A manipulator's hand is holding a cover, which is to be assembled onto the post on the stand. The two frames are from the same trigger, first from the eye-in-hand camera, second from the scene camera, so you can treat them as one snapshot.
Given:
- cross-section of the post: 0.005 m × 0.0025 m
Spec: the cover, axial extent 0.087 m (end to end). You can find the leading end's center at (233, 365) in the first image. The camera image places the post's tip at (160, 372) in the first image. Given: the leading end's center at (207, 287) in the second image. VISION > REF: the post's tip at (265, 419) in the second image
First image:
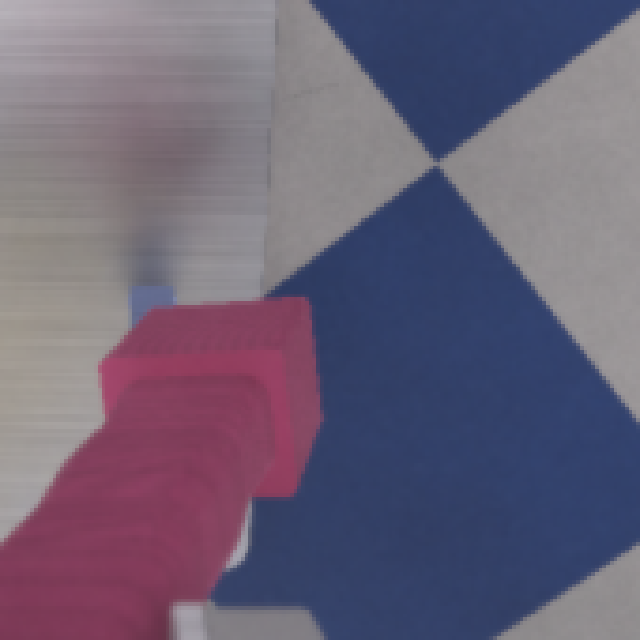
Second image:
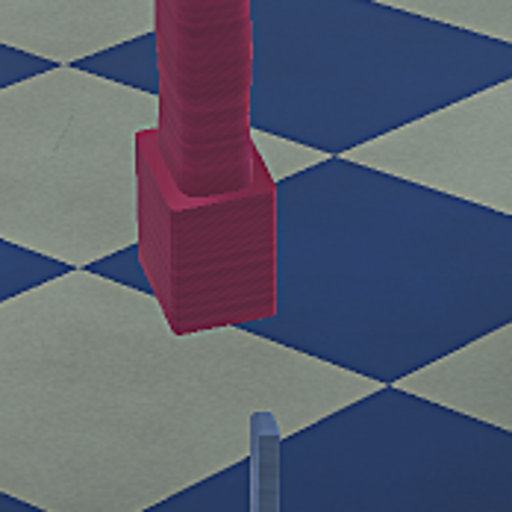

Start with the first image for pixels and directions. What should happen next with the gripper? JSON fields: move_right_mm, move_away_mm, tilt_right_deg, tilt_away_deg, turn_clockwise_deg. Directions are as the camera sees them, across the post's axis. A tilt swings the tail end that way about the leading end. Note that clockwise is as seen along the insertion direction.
{"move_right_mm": -6.5, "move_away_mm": 4.2, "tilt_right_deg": 14, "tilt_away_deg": 6, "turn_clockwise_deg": 9}
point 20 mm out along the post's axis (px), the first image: (169, 457)
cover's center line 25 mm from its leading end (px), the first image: (172, 466)
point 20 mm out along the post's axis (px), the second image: (268, 243)
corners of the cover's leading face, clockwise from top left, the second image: (136, 257), (239, 237), (279, 317), (174, 338)
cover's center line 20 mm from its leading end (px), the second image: (204, 132)
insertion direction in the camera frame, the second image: [-0.01, 0.91, 0.42]
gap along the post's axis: 13 mm
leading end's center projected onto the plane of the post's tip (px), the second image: (206, 399)
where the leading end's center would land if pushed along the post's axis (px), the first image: (221, 318)
